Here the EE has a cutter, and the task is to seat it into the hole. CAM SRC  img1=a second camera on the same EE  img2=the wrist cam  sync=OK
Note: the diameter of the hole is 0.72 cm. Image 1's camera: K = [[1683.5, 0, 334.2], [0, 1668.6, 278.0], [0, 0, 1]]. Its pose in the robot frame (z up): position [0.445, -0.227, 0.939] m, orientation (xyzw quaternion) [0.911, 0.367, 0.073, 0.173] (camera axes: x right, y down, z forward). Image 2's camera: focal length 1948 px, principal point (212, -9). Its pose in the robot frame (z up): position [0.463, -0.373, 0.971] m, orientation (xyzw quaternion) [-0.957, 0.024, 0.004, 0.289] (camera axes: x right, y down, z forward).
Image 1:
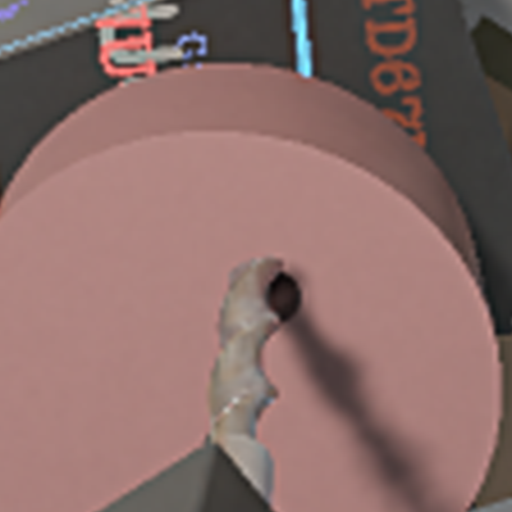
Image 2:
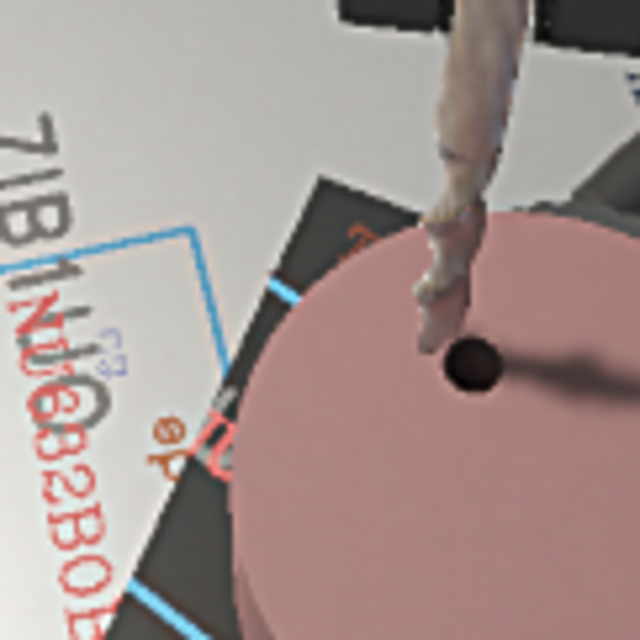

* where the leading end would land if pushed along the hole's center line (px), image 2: (431, 346)
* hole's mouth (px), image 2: (473, 365)
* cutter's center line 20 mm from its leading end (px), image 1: (248, 342)
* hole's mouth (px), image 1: (270, 297)
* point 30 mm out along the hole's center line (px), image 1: (261, 410)
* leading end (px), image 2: (434, 330)
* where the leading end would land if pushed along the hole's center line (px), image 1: (257, 256)
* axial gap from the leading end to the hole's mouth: 5 mm
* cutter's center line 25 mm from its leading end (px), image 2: (451, 232)
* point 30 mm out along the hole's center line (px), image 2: (498, 250)
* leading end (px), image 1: (256, 271)
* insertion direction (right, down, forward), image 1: [-0.01, -0.37, 0.93]
